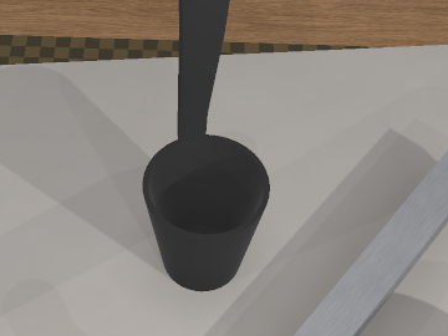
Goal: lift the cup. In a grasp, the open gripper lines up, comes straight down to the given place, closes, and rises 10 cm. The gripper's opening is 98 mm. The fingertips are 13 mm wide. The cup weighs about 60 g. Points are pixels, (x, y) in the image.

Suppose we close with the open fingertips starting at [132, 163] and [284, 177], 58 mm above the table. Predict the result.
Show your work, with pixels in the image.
Way in: clear.
The fingers overlap it by 28 mm from their tips.
They meet a corner or a slope.
That's too steep for friction to hold.
Answer: It slips out as the fingers close.
